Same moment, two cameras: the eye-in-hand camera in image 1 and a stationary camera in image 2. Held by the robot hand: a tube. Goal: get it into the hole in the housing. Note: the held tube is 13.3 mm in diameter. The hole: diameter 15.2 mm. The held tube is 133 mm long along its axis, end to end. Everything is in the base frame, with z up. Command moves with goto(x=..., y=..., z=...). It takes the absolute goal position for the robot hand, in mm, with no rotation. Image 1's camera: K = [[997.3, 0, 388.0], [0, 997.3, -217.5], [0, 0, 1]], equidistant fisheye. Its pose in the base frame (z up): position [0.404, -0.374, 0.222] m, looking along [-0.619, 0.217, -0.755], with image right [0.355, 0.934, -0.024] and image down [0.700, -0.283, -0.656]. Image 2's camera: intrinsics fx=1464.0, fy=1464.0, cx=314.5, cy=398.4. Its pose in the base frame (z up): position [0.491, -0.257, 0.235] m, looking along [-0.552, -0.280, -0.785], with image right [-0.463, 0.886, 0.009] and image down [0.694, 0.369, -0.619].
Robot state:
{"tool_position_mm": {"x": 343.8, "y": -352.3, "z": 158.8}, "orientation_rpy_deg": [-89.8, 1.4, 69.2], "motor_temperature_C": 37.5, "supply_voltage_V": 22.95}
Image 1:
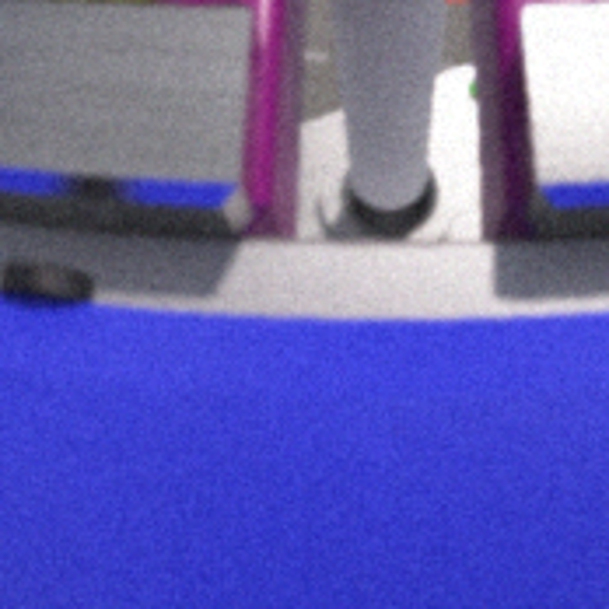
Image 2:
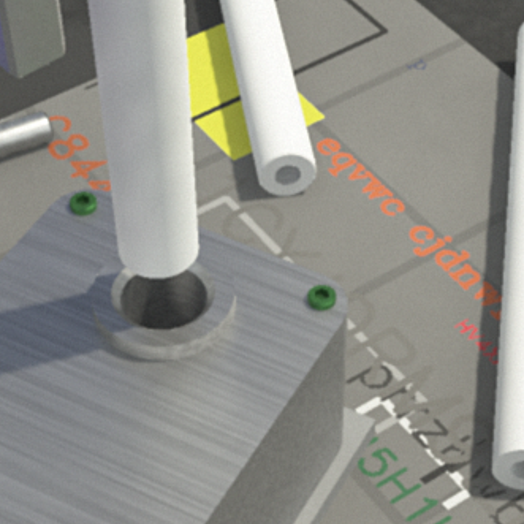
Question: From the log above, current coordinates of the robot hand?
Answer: {"x": 343.8, "y": -352.3, "z": 158.8}

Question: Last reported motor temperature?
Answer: 37.5 C

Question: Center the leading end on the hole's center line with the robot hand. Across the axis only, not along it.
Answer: goto(x=343.8, y=-352.3, z=158.8)
